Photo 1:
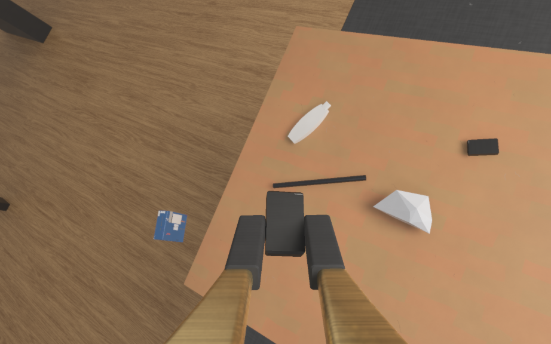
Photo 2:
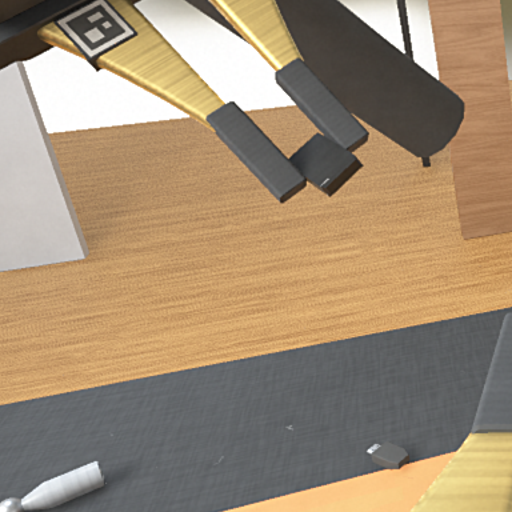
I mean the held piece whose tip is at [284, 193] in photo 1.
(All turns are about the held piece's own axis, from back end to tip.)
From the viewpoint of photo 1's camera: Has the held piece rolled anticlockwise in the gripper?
no
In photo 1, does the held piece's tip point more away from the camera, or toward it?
away
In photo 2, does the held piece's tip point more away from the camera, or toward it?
toward
